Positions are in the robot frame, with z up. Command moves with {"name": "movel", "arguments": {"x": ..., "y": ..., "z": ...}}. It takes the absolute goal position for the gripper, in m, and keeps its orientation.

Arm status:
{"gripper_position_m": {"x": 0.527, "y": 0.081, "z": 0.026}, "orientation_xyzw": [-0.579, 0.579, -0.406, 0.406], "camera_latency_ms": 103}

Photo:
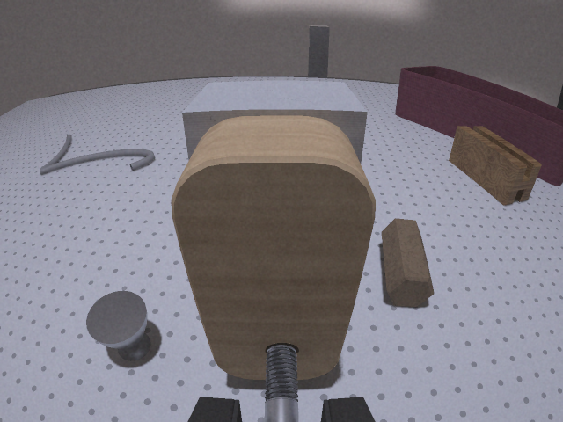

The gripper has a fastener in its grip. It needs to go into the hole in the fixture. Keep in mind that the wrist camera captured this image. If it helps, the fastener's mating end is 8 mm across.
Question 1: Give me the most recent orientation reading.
[-0.579, 0.579, -0.406, 0.406]

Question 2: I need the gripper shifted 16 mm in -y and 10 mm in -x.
{"name": "movel", "arguments": {"x": 0.517, "y": 0.065, "z": 0.026}}
